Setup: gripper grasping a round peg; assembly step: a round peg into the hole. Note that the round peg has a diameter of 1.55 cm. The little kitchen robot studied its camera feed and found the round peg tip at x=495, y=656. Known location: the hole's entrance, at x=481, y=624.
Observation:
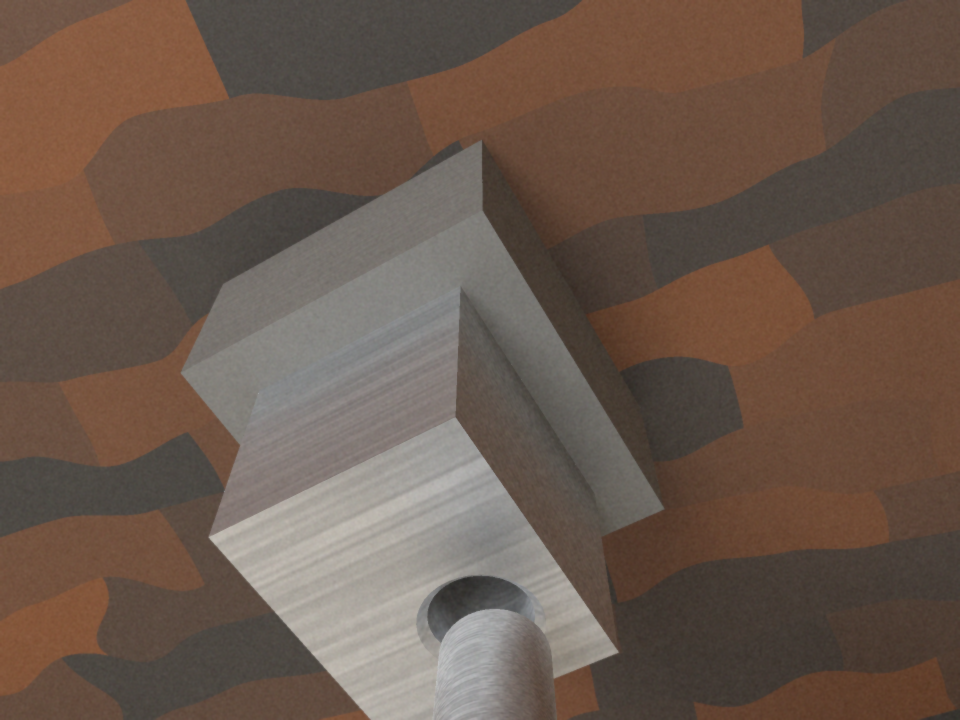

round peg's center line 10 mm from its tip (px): x=494, y=699
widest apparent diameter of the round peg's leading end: 102 px
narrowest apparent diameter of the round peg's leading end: 89 px
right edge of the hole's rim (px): x=535, y=624
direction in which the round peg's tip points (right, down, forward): [0.02, -0.29, 0.96]
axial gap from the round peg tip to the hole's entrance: 10.2 mm
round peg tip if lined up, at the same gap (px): x=481, y=676

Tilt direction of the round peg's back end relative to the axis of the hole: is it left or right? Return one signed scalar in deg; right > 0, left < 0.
-1

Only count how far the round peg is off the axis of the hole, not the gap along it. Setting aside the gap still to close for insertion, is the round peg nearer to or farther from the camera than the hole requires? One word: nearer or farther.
nearer

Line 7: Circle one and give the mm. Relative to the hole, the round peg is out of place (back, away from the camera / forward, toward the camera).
Forward, toward the camera, 3.8 mm

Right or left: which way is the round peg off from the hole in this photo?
It's off to the right.

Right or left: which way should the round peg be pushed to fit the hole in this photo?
It should be pushed to the left.

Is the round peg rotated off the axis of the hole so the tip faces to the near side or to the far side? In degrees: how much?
far side, 13 degrees
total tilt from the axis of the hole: 13 degrees
